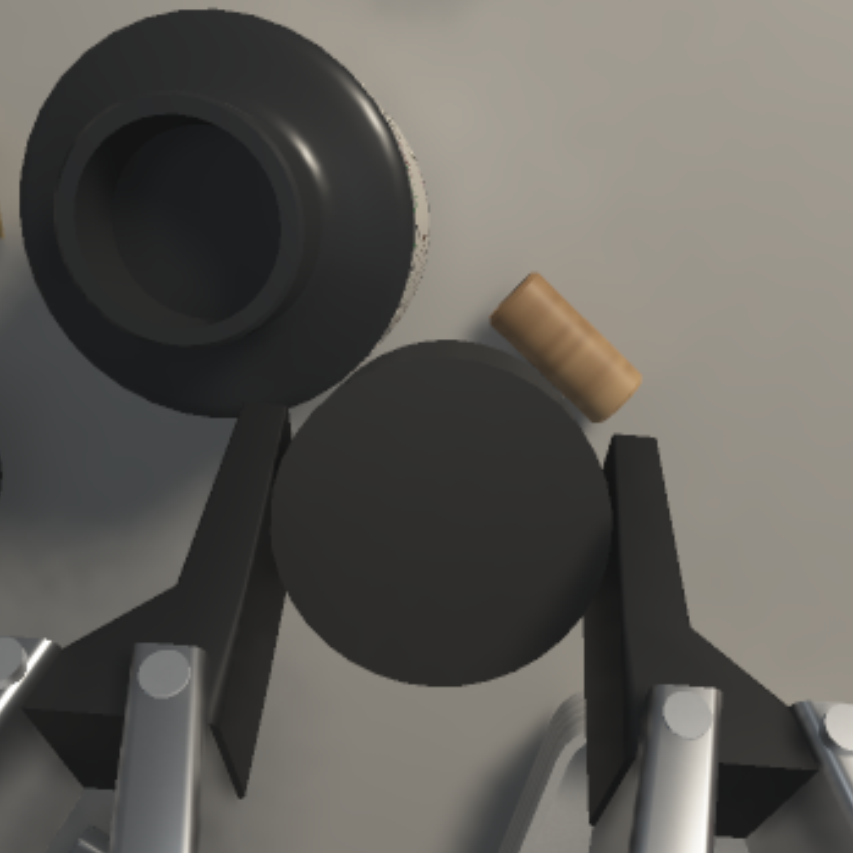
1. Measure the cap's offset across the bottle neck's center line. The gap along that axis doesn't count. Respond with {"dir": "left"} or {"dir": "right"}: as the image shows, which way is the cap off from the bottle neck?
{"dir": "right"}
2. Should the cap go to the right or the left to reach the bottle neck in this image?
The left
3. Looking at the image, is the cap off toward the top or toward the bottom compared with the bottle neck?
It's off toward the bottom of the image.
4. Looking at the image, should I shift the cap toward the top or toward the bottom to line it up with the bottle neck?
Shift it toward the top of the image.
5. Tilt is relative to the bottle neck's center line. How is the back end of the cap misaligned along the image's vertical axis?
Tilted up
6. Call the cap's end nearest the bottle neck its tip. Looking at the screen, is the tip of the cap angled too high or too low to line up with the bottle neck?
Too low
